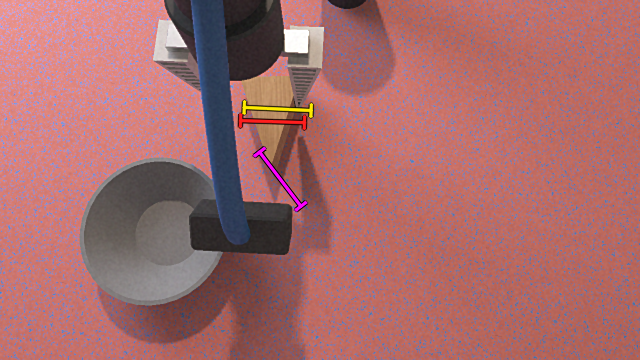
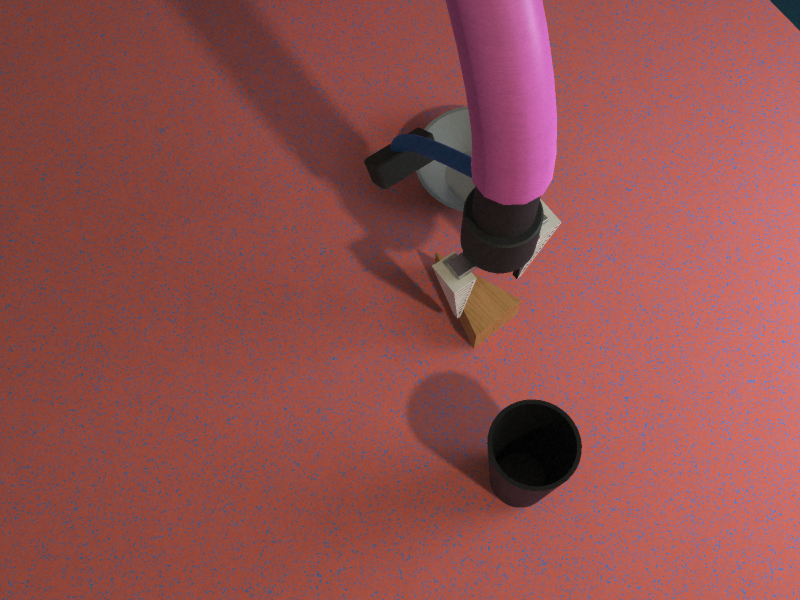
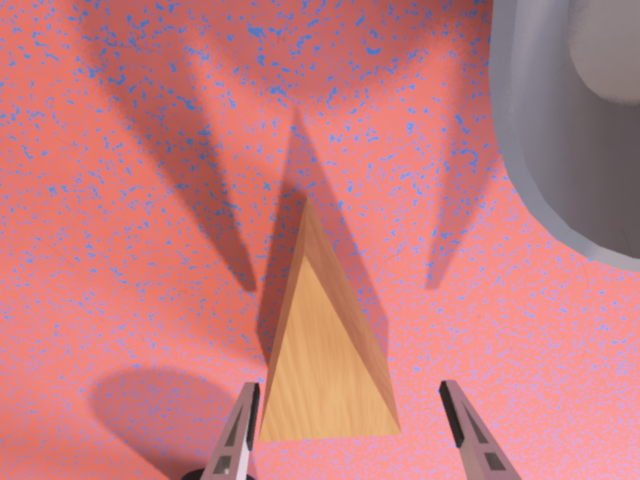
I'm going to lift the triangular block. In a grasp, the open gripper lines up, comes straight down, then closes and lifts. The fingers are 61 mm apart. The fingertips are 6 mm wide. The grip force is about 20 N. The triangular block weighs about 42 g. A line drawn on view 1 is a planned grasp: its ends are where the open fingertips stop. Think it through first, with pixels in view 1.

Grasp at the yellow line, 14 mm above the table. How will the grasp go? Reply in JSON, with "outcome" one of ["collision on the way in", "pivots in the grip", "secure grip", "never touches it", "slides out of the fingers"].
Open fingertips: (244, 107) and (311, 110)
Way in: clear.
The fingers overlap it by 17 mm from their tips.
Width at the pads: 39 mm
Once gripped, the pads press on it about 15° from head-on.
Weight: about 42 g
Center of mass: (272, 112), 5 mm horizontally from the middle of where it's gripped
The pads can hold that.
Answer: {"outcome": "secure grip"}
